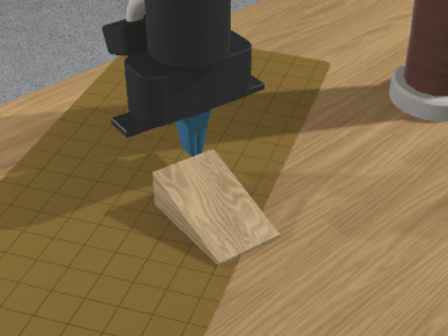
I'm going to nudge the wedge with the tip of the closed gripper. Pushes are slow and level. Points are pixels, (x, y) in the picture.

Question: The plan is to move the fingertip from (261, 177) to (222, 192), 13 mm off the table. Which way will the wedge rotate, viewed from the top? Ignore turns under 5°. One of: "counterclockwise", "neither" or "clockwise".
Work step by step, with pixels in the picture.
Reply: In the picture, it goes mostly left.
The center of mass is at (206, 201).
The push's line passes through the center of mass.
Pushing left, through the center of mass, slides it with almost no turn.
Answer: neither
